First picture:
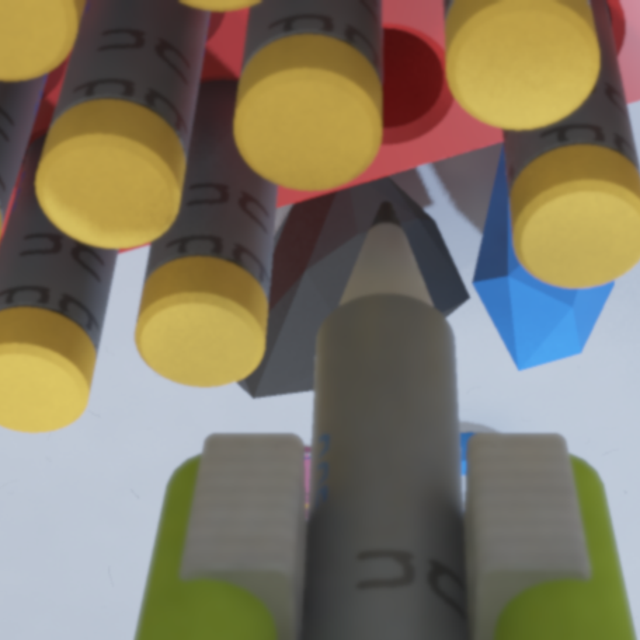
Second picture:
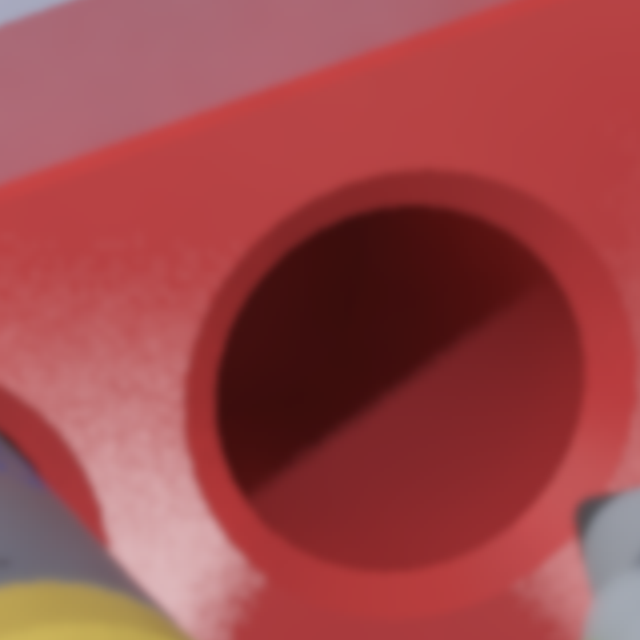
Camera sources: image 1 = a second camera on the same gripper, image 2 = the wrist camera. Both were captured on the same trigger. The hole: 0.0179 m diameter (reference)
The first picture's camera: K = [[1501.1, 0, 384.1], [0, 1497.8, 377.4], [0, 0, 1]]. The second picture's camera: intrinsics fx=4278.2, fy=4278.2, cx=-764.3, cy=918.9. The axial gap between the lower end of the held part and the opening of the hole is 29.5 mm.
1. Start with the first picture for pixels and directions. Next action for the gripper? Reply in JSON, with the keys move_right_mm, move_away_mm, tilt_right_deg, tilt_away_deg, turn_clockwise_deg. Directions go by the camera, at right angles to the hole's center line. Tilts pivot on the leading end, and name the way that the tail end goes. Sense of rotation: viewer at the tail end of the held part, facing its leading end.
{"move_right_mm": -0.2, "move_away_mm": -0.1, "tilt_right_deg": 0, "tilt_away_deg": 0, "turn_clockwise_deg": 0}
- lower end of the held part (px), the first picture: [386, 206]
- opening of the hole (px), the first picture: [384, 86]
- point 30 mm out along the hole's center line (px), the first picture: [384, 207]
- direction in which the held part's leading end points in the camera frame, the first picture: [0.00, -0.70, 0.72]
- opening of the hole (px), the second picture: [409, 397]
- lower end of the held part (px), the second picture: [593, 515]
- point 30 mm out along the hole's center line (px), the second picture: [602, 521]
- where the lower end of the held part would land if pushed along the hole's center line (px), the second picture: [405, 394]
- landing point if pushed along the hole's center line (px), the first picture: [386, 86]
